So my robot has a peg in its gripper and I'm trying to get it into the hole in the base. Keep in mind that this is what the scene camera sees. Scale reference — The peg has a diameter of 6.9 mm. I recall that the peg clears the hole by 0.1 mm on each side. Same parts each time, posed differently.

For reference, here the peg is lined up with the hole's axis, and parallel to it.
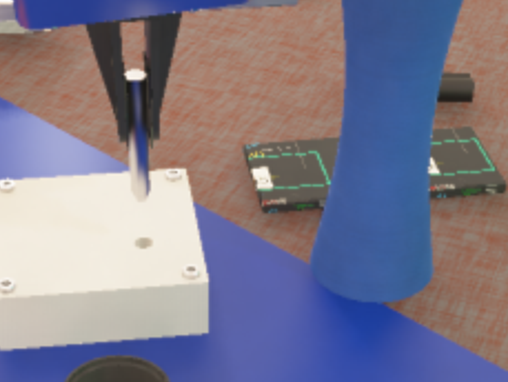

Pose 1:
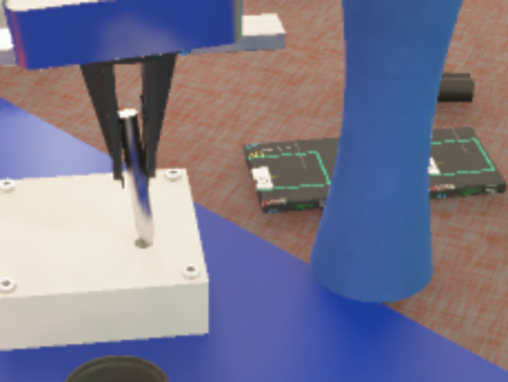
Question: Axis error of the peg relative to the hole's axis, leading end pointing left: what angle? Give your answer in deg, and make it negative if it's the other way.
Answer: -6

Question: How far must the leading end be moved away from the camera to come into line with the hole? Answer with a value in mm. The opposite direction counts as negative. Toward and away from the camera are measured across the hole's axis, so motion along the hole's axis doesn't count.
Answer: 0

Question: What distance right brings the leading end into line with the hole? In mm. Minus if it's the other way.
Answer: -1
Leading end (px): (147, 241)

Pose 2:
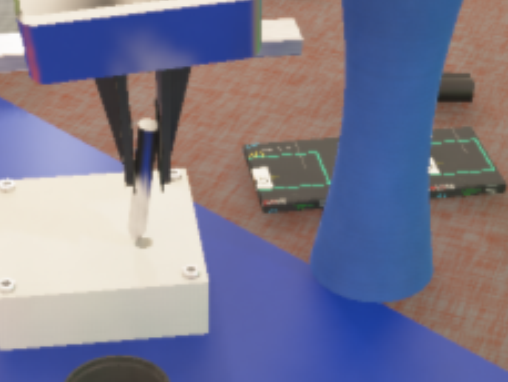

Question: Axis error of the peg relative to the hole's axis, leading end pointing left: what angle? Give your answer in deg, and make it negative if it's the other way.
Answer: 8

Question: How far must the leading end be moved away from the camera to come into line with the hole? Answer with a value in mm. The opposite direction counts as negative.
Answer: 0

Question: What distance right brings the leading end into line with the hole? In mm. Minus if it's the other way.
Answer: 3
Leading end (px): (135, 237)

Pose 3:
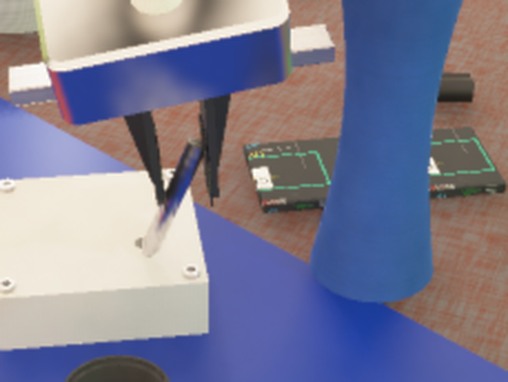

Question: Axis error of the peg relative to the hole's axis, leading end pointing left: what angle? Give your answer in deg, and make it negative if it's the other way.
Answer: 23

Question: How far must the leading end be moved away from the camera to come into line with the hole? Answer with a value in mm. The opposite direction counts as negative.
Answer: 9

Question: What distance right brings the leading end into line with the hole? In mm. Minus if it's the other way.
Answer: -1
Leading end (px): (146, 254)

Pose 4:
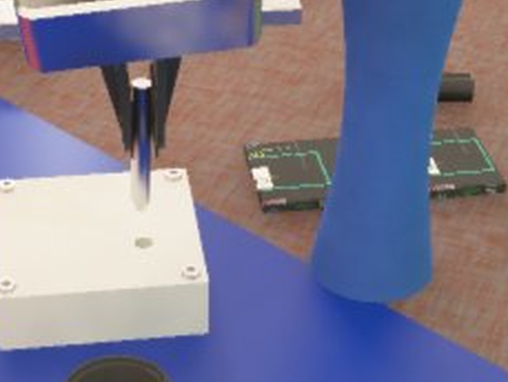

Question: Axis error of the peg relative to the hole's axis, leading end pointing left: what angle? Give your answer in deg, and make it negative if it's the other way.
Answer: 3

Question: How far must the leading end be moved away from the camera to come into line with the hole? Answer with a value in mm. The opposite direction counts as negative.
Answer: -3

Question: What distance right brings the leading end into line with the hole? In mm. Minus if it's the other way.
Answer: 0
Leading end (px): (140, 209)

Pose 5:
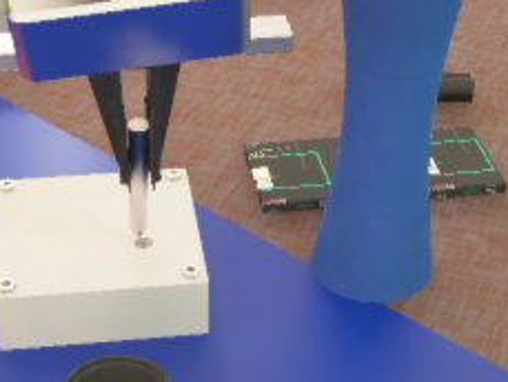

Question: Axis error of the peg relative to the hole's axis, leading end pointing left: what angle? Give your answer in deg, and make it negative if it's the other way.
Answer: 2

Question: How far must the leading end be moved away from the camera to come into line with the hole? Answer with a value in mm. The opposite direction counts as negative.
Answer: -2

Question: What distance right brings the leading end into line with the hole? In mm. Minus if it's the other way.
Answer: 2
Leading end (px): (138, 232)
